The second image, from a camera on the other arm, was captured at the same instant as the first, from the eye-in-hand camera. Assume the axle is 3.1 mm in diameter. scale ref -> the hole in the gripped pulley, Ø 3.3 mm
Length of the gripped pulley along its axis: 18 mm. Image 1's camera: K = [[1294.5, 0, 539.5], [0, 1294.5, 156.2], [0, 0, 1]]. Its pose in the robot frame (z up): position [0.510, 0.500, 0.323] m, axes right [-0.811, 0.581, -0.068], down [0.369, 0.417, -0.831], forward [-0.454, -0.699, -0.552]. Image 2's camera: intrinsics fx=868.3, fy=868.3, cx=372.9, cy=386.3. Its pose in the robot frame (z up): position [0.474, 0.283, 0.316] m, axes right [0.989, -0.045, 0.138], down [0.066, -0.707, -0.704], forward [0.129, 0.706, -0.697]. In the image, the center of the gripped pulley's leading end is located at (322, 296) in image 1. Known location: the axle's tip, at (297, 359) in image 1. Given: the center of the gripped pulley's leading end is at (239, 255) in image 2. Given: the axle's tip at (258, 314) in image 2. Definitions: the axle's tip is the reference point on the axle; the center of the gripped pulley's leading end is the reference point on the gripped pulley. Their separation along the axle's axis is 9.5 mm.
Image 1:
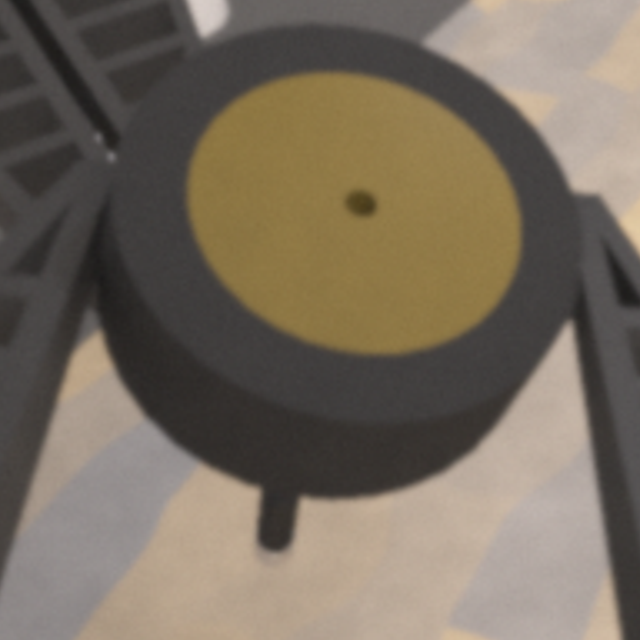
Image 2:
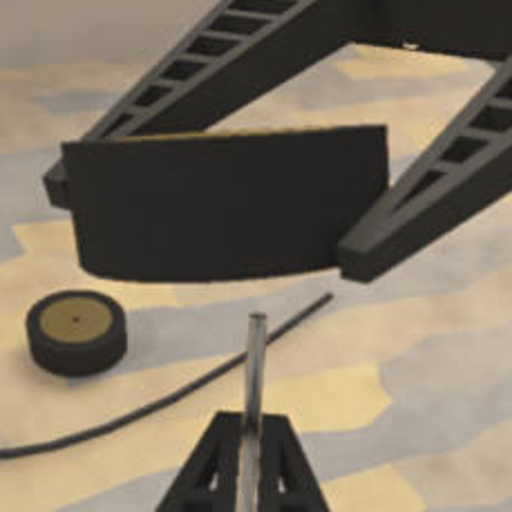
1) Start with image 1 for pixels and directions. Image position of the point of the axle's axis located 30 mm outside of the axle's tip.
(313, 227)
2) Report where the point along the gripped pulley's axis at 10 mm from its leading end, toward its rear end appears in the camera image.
(342, 248)
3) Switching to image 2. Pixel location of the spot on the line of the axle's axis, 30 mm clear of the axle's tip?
(271, 120)
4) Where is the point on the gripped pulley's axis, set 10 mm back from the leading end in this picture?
(233, 189)
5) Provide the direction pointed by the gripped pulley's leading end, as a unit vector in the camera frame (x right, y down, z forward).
[0.05, 0.95, 0.30]
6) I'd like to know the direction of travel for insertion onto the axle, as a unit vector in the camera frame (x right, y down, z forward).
[-0.10, 0.95, 0.30]
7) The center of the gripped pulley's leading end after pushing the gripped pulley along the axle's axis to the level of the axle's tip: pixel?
(236, 314)
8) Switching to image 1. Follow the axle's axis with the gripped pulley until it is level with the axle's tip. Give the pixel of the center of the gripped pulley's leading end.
(317, 334)
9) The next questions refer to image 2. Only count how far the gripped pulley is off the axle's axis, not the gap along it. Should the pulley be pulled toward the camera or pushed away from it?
pushed
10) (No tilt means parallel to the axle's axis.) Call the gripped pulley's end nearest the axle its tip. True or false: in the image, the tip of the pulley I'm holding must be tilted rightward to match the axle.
False
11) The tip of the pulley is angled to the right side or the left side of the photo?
It is angled to the right side.
